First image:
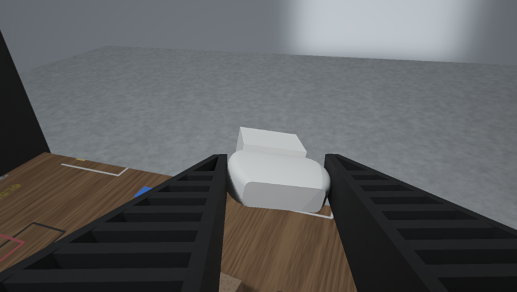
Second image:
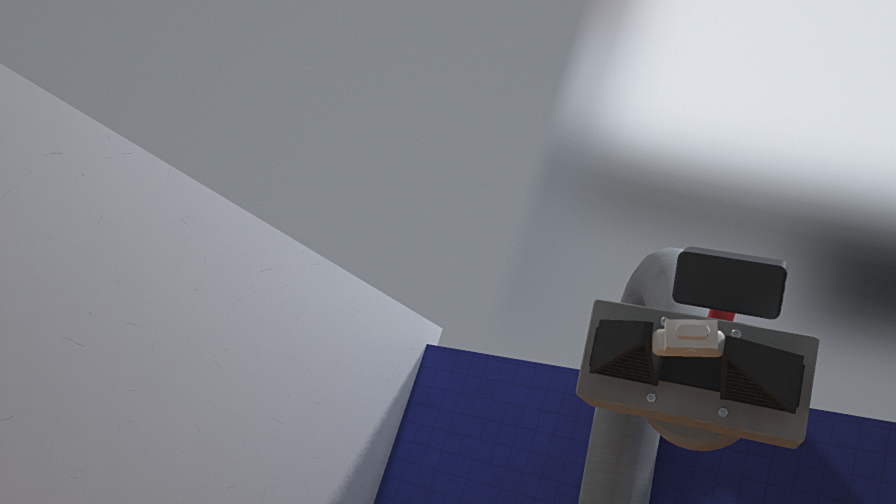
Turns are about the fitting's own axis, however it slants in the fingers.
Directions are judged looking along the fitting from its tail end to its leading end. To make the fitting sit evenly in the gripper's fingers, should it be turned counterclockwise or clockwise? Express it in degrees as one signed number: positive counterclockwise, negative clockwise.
10
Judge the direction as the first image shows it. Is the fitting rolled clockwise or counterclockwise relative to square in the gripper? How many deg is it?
10 deg clockwise
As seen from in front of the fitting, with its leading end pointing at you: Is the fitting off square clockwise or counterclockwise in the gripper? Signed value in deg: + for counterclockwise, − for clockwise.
10
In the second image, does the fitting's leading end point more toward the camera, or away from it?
Toward
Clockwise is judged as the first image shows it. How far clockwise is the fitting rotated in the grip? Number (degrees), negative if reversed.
10
